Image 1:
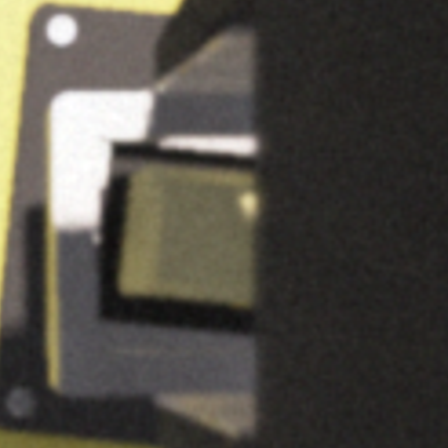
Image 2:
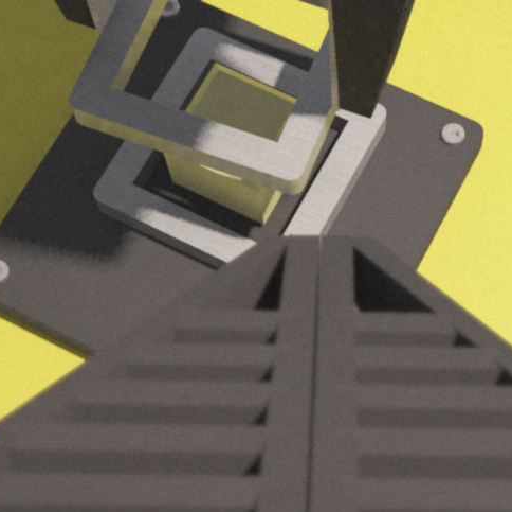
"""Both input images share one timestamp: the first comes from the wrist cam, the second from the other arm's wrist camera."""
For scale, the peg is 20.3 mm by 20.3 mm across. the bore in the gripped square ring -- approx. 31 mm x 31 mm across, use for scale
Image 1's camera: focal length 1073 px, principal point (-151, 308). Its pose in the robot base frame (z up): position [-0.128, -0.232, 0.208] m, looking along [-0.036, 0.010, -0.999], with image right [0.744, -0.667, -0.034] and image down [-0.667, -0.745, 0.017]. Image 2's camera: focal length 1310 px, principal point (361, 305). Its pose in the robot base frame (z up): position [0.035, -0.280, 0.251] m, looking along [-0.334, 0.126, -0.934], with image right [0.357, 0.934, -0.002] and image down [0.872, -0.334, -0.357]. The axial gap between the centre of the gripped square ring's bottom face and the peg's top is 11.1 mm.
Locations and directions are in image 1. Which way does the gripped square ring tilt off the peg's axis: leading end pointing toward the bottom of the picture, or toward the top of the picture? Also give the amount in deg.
0 degrees
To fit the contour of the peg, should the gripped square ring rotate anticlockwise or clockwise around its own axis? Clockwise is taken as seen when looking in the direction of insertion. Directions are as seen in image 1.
clockwise
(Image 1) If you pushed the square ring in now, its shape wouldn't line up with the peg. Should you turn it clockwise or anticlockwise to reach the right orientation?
Turn it clockwise.
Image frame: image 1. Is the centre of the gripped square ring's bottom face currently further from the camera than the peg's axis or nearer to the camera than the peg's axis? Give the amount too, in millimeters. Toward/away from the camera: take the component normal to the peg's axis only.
nearer, 6.2 mm
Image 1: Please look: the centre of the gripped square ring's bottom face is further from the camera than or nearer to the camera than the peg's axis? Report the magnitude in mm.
nearer, 6.2 mm
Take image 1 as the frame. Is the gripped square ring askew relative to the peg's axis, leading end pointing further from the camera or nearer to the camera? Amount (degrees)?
0 degrees
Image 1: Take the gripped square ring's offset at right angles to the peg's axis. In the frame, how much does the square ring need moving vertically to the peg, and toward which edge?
1.3 mm, toward the top edge
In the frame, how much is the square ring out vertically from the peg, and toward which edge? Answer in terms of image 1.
1.3 mm, toward the bottom edge
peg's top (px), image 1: (212, 234)
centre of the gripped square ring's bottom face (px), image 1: (195, 246)
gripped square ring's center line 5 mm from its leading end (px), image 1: (205, 244)
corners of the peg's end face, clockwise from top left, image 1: (166, 178), (270, 188), (259, 291), (155, 280)
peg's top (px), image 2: (235, 120)
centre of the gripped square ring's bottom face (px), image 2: (231, 59)
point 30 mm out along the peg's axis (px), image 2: (218, 30)
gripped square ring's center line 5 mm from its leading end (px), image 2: (228, 43)
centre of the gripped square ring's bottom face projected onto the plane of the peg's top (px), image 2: (236, 90)
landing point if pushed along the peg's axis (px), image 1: (174, 248)
